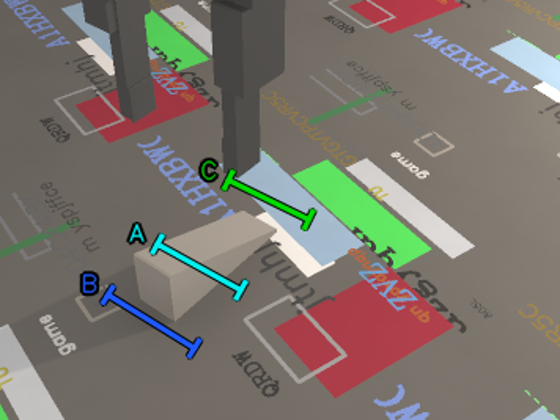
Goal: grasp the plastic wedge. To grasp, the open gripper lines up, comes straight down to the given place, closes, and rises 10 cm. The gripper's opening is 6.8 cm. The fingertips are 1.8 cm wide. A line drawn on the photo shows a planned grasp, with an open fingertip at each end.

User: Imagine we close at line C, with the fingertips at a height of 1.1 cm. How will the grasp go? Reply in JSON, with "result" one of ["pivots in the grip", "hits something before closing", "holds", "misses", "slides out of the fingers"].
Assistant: {"result": "misses"}
